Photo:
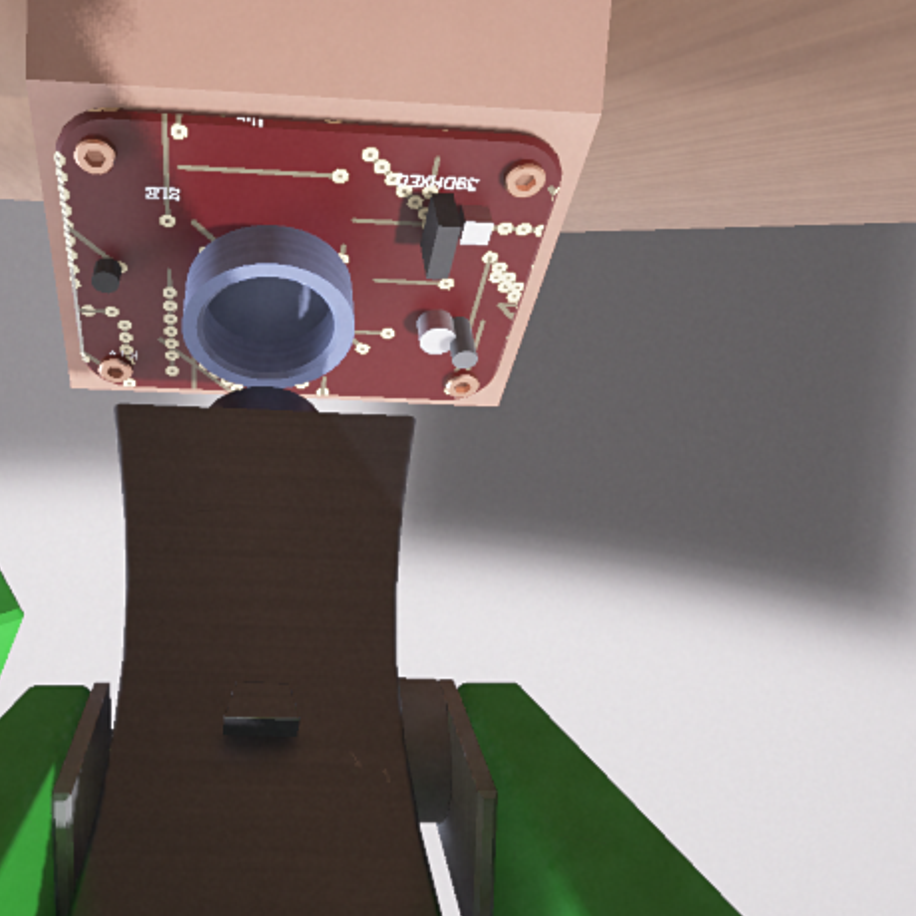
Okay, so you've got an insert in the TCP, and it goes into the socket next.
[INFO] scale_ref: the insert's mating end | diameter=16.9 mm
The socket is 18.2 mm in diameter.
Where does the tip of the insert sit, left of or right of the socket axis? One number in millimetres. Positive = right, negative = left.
-0.6

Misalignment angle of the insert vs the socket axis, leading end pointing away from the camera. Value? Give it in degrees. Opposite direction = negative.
0

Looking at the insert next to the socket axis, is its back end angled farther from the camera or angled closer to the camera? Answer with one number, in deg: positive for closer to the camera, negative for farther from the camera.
0

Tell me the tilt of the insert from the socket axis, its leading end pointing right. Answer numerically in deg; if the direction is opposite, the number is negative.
0

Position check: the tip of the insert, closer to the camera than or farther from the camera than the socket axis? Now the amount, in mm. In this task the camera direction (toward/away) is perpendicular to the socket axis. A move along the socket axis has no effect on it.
Farther, 7.3 mm

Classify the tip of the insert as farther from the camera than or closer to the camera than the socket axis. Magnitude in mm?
Farther, 7.3 mm

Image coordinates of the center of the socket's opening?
(268, 330)

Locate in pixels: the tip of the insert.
(262, 426)

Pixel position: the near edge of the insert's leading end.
(263, 385)

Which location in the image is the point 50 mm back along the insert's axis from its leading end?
(254, 828)

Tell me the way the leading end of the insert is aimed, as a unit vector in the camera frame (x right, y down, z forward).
[0.00, -0.71, 0.71]

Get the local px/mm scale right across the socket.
7.3

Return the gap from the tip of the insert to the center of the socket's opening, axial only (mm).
11.1 mm

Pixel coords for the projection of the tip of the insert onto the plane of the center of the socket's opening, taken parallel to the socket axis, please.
(263, 367)

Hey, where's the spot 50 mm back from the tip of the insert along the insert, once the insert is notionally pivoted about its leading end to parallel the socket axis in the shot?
(254, 829)
